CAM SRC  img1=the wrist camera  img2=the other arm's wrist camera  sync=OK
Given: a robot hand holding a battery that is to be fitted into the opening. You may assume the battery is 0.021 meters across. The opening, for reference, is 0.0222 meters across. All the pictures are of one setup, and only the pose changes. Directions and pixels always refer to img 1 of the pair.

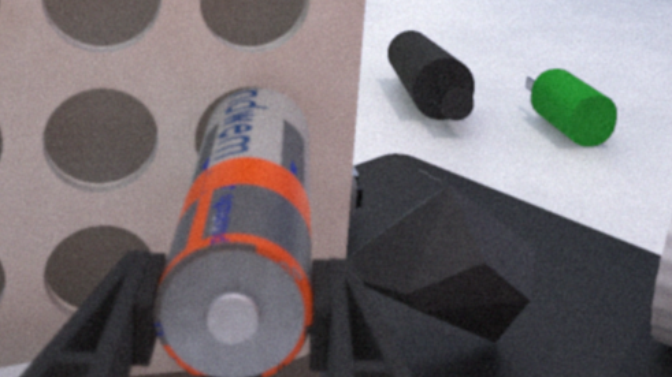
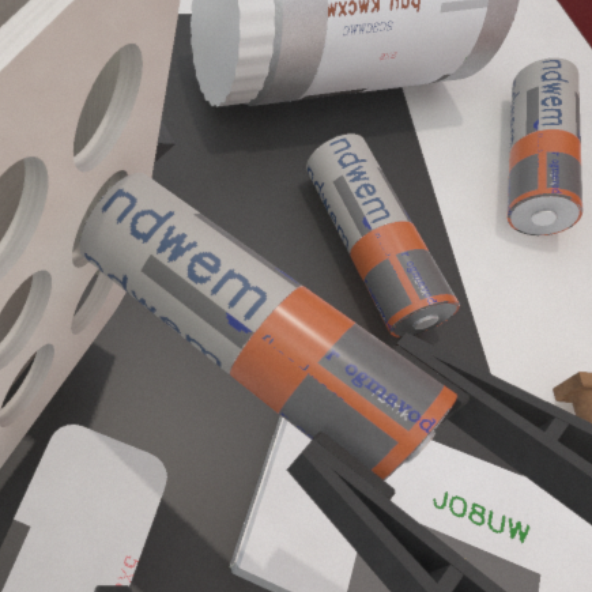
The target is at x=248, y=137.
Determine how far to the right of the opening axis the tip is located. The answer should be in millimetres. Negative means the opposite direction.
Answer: +2
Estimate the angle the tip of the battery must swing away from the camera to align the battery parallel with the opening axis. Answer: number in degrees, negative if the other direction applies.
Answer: -6
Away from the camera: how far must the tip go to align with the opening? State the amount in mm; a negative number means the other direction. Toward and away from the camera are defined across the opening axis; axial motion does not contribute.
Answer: 0

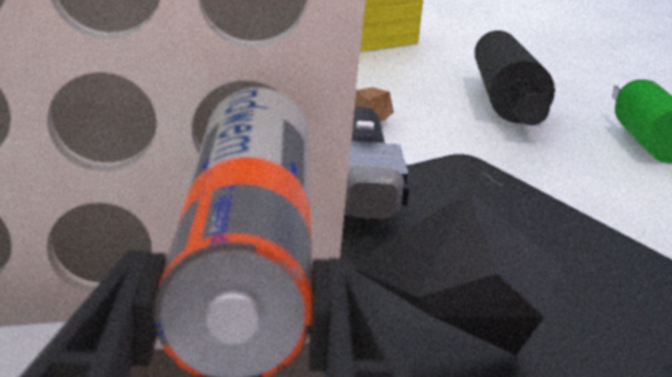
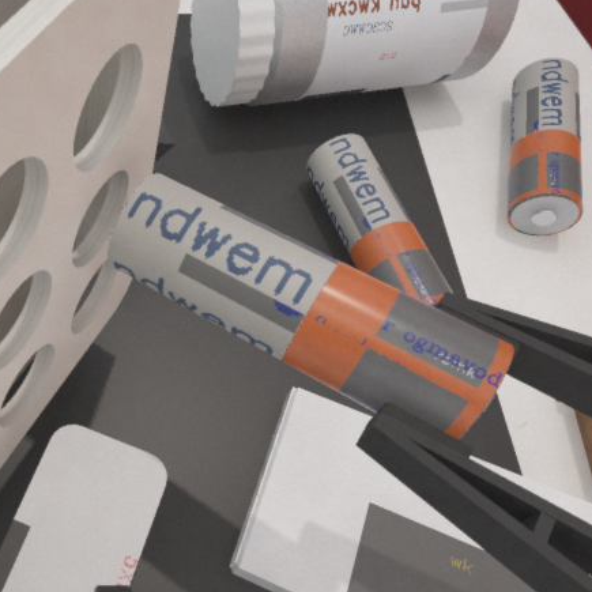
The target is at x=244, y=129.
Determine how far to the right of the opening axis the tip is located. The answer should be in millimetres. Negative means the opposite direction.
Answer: +3
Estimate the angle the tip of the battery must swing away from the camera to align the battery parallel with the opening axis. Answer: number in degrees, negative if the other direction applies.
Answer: -3
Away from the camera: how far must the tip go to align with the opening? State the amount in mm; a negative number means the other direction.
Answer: +1

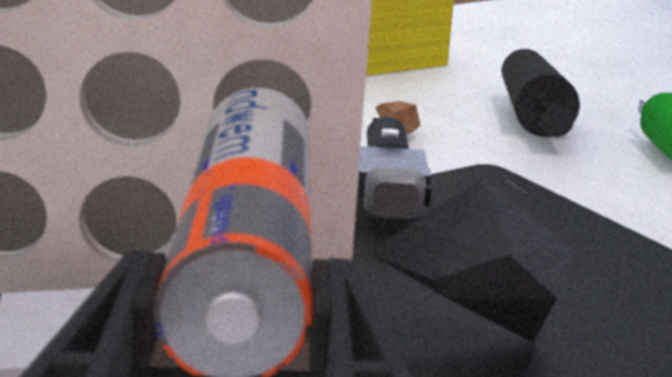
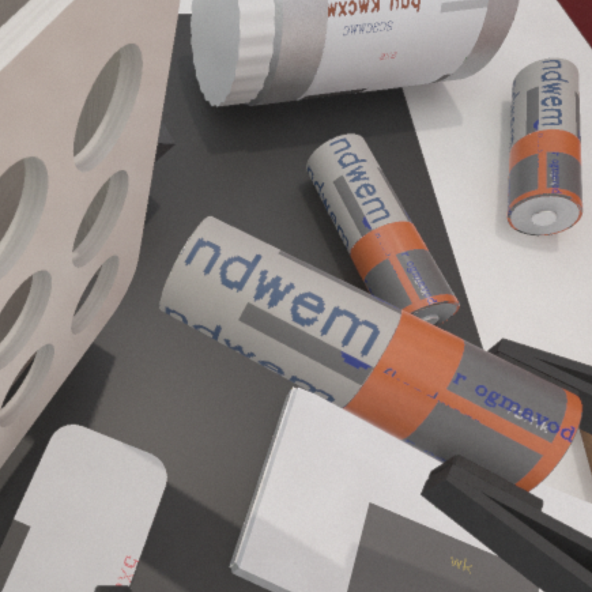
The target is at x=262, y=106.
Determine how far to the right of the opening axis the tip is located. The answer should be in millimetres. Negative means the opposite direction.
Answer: 0
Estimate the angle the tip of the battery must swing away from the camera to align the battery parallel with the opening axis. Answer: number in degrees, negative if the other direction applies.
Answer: 0
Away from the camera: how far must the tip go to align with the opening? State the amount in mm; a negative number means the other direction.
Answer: 0

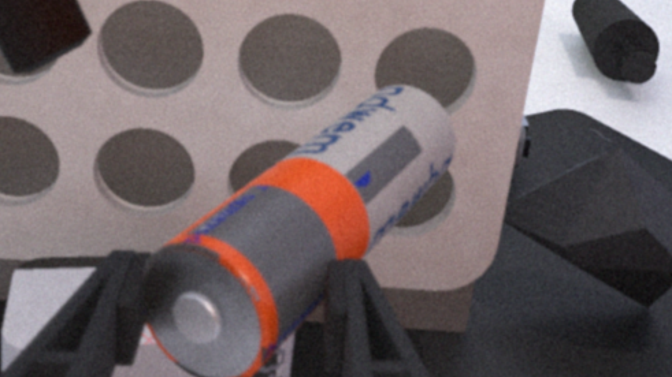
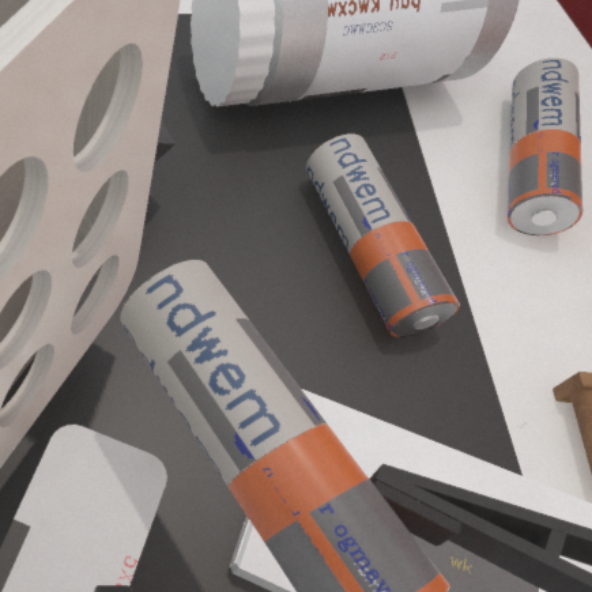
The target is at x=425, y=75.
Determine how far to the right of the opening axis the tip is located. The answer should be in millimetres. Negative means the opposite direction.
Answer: -7
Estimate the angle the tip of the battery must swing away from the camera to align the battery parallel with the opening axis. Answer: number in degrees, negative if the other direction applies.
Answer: -11
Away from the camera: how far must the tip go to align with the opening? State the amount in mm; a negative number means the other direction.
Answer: -3

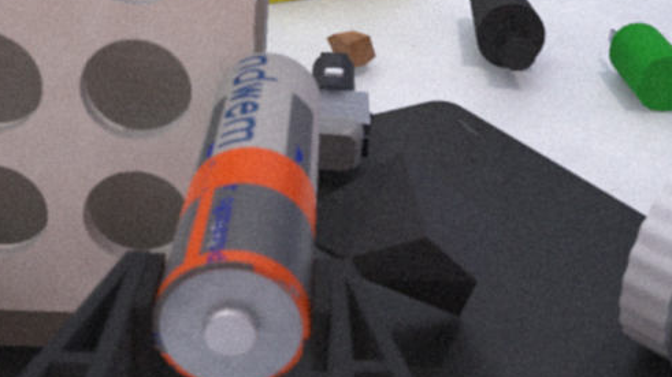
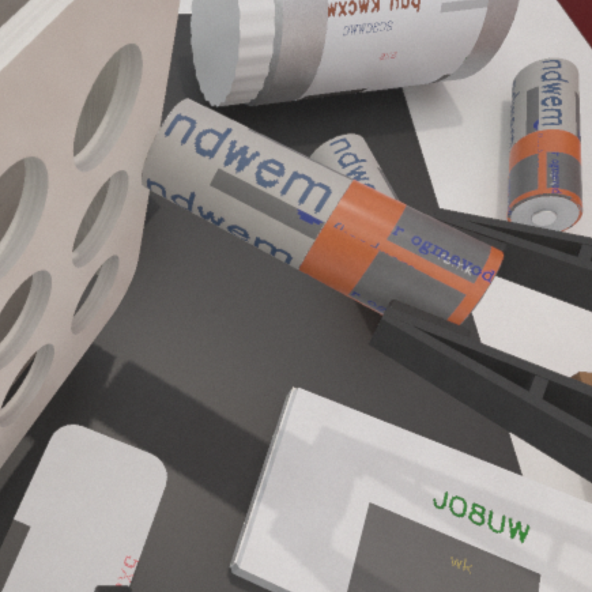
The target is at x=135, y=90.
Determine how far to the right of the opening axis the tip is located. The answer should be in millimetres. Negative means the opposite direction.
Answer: +26
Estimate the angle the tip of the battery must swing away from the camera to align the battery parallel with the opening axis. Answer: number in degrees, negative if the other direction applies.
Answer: +1
